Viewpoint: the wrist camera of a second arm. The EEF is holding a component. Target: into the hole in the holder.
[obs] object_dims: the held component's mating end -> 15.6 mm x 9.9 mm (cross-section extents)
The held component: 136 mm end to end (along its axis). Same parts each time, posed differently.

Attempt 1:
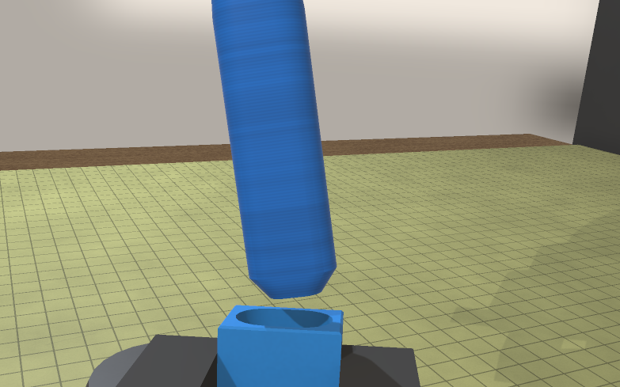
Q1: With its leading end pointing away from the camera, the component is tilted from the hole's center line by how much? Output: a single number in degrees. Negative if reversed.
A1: -1.0
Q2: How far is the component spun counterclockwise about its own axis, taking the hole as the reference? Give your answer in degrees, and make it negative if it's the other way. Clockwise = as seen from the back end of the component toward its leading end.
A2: -0.4
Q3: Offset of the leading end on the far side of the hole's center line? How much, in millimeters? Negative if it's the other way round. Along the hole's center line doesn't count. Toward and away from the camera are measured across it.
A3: -0.1
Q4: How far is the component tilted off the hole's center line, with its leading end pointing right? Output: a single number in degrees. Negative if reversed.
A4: 9.2

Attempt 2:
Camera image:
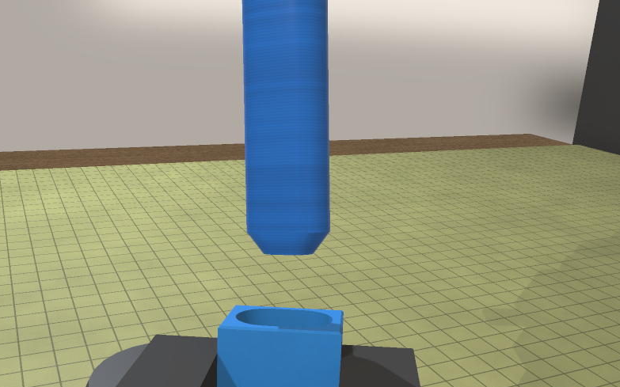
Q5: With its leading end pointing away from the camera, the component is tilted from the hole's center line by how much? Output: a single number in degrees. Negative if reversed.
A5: -4.4
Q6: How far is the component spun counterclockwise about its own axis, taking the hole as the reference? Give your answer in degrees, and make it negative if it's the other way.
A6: -19.9
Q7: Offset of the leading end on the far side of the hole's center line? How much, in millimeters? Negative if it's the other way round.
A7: 3.5
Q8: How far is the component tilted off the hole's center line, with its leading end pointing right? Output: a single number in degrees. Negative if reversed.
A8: 2.6

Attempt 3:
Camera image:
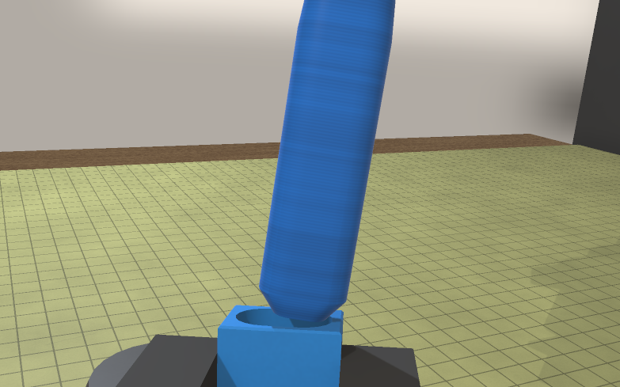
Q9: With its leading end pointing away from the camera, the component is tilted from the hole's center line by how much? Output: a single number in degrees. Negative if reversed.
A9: 2.6
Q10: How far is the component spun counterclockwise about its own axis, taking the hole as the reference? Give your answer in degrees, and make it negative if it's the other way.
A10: 3.5
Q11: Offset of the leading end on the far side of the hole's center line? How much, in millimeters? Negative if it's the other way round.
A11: -0.6
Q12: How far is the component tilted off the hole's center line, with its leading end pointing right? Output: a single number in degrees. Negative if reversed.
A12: -7.1

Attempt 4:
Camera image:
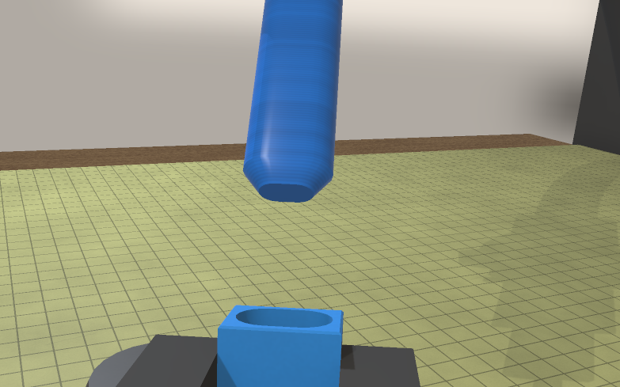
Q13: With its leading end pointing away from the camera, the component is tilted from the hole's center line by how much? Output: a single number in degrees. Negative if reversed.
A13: -34.9
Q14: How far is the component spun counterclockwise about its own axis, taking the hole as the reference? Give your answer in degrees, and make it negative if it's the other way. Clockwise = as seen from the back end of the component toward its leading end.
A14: 1.6
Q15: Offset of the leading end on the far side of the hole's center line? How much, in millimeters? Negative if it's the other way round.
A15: -2.1
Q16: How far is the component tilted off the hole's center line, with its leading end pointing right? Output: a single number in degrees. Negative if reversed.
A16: -3.1

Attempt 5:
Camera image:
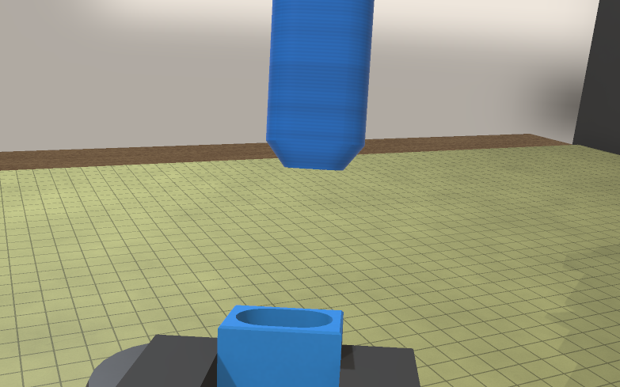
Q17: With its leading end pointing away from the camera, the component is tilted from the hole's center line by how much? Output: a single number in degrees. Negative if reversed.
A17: -0.7
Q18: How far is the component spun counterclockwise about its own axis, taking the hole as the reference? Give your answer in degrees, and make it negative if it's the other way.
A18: 0.3
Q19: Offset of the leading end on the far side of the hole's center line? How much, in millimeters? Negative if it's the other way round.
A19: -9.0
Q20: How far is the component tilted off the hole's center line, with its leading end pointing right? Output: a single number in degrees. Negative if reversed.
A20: -1.3

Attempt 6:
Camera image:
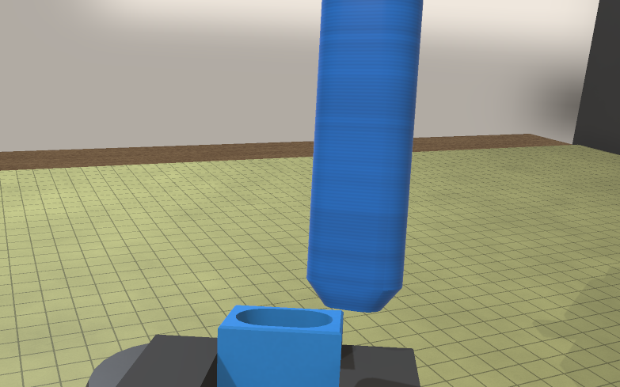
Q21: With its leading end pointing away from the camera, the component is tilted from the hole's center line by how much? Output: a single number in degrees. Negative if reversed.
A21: -1.3
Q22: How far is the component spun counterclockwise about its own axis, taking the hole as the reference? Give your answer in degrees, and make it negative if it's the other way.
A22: -16.2
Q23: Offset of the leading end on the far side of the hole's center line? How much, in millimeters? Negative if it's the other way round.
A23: -9.9
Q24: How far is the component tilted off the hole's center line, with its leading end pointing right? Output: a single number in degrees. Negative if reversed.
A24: -1.2

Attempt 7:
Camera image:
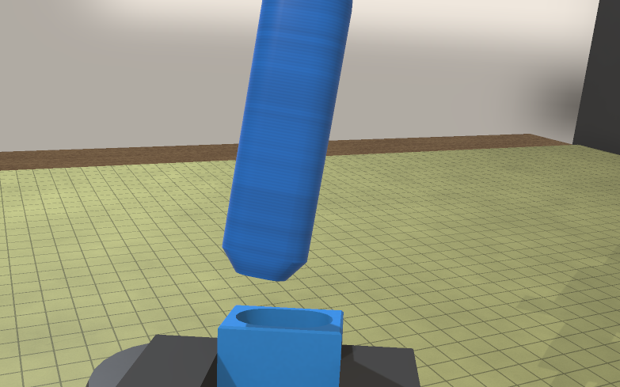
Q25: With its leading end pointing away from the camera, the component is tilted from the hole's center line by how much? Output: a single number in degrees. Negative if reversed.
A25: -1.3
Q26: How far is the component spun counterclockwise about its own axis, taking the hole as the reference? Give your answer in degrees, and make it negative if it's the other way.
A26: -3.9
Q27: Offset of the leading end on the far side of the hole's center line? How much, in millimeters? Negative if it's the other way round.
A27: 3.0
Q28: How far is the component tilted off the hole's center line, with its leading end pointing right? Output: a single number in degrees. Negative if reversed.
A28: -8.2

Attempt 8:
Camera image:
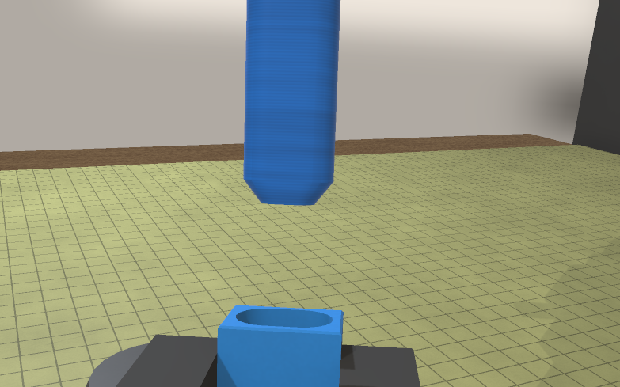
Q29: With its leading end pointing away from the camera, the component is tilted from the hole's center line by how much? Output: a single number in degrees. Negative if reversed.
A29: 0.0
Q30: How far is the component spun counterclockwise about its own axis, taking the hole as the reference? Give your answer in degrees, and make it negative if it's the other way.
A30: 0.0
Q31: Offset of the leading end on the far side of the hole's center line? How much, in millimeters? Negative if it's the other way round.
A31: 0.0
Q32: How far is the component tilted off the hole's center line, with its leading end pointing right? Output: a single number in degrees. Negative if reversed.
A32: 0.0
